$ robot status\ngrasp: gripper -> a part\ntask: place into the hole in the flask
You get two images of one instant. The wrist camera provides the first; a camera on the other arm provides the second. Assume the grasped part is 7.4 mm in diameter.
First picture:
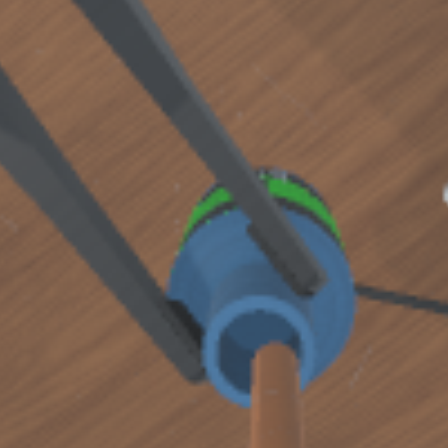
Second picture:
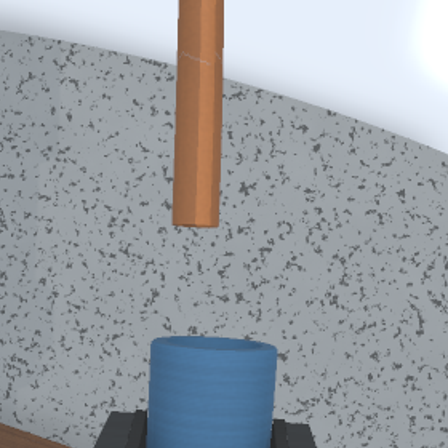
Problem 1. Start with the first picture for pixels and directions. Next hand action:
Move the part 3 mm toward the bottom of the picture. Then guide it straight in.
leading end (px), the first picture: x=275, y=365
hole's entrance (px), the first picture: x=259, y=353
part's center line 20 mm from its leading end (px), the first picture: x=276, y=402
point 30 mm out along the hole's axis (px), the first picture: x=258, y=405
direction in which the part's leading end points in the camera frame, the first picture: [0.02, -0.04, 1.00]
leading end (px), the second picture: x=195, y=225
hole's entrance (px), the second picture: x=214, y=342
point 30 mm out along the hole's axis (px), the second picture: x=222, y=155
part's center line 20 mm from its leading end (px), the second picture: x=199, y=103
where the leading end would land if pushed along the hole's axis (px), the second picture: x=190, y=341
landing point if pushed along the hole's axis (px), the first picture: x=274, y=337
